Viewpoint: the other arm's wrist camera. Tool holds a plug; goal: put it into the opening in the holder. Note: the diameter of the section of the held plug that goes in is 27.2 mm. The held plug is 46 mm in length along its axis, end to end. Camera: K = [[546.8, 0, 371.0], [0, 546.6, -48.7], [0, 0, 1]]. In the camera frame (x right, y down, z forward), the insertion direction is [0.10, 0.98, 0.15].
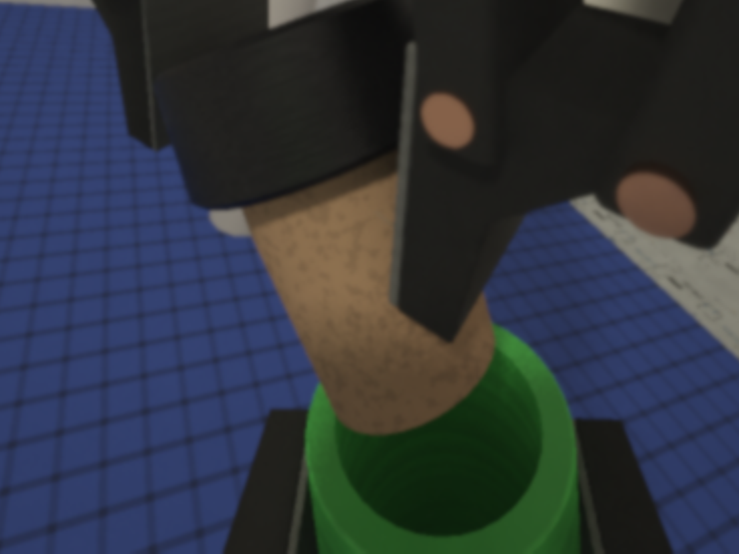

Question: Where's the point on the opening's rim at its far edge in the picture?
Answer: [426, 328]
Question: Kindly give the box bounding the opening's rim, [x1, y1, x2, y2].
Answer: [334, 328, 542, 536]
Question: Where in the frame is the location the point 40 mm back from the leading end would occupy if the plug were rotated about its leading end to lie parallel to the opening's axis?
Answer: [383, 64]
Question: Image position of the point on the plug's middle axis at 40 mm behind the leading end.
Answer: [306, 64]
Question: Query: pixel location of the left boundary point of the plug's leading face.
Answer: [332, 392]
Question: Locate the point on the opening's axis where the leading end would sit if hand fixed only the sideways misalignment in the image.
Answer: [429, 342]
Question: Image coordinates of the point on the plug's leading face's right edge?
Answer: [493, 330]
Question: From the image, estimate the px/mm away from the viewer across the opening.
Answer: 7.3
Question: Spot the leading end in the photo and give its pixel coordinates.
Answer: [412, 361]
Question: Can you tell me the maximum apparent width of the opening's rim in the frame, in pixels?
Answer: 212 px
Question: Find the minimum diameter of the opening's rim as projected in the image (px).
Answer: 203 px
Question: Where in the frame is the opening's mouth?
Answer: [436, 413]
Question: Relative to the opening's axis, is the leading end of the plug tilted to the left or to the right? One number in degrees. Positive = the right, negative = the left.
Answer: 15
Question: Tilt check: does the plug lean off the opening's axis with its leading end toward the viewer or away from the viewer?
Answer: Toward
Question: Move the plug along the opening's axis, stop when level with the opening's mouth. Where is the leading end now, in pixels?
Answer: [420, 433]
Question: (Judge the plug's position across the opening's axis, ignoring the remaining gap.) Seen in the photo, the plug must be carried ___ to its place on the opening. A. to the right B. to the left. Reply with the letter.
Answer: A
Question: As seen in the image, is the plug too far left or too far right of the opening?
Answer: Too far left
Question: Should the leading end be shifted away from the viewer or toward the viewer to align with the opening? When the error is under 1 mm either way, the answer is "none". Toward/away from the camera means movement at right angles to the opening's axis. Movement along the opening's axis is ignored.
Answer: Away
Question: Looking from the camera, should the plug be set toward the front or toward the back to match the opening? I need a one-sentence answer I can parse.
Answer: It should be set toward the back.
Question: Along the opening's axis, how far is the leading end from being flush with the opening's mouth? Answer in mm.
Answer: 11.0 mm
